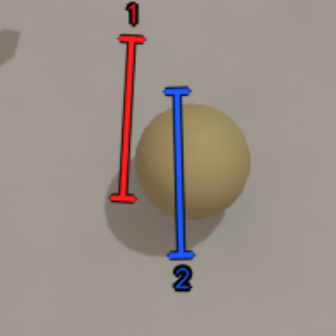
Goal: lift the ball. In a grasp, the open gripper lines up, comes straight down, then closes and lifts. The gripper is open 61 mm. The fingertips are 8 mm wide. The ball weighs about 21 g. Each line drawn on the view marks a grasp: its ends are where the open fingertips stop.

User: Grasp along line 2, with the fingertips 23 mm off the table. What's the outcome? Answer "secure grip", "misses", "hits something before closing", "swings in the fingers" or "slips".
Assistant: secure grip
